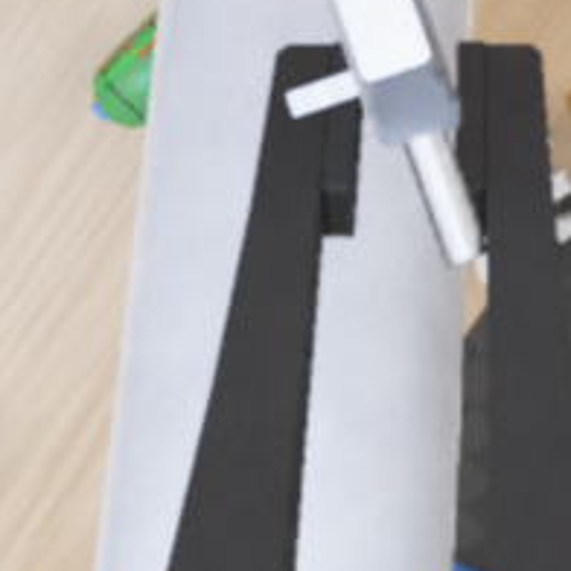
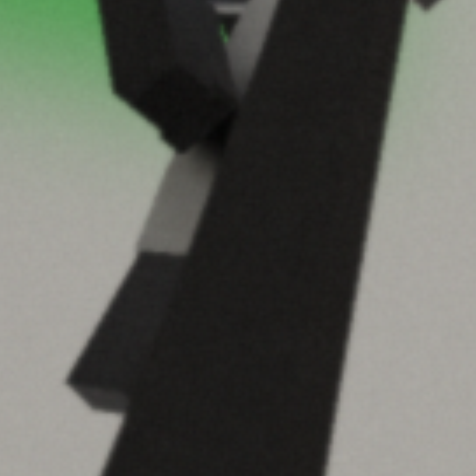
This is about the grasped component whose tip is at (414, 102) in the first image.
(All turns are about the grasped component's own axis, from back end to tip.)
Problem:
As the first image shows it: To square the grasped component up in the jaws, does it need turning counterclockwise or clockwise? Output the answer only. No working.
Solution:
clockwise
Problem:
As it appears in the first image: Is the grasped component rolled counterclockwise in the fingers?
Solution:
yes
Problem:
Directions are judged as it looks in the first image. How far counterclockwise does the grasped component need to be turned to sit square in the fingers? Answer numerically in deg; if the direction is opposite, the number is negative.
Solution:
-19
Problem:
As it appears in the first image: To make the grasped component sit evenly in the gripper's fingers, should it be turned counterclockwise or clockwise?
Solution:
clockwise
